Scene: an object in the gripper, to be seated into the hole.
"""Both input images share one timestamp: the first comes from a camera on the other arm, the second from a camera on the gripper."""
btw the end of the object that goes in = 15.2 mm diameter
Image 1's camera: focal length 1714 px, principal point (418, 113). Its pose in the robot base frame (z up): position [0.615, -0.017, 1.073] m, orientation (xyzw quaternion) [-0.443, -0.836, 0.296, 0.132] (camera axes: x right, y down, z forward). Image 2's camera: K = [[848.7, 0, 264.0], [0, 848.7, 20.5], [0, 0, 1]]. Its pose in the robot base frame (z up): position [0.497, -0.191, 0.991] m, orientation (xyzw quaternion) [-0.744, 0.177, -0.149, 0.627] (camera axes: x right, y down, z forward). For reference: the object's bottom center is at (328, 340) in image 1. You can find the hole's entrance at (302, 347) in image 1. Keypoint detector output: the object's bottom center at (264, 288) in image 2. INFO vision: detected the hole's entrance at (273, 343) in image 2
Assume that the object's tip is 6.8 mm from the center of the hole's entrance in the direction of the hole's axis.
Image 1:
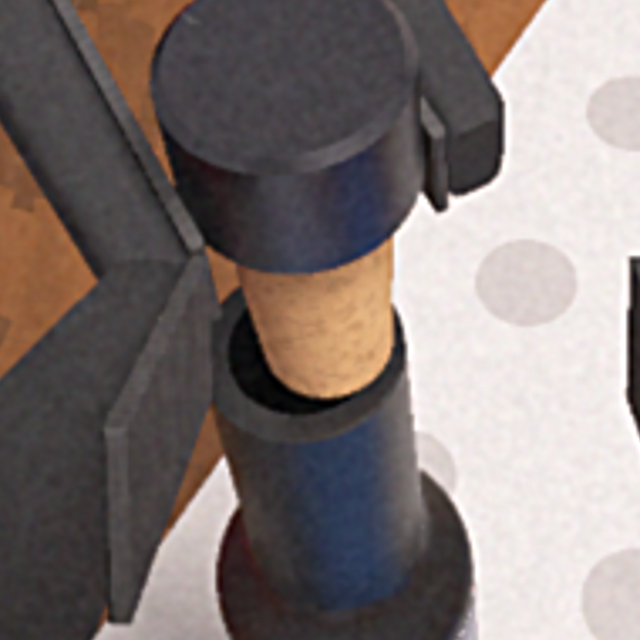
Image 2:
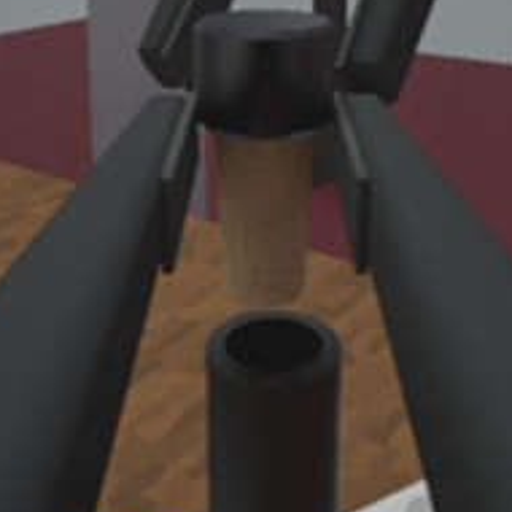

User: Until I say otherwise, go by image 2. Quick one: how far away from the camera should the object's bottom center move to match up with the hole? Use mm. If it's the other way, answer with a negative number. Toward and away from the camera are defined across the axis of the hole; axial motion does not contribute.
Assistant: -4.4
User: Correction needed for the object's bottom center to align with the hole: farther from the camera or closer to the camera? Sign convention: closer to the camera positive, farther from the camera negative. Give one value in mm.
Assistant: 4.4
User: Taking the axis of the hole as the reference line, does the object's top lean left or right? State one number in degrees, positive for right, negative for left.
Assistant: 0.0
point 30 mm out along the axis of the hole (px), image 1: (270, 177)
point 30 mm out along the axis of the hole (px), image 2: (274, 158)
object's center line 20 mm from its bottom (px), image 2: (264, 168)
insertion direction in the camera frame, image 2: [0.00, 0.99, 0.17]
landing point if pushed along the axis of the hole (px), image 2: (264, 328)
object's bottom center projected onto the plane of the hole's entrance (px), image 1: (334, 374)
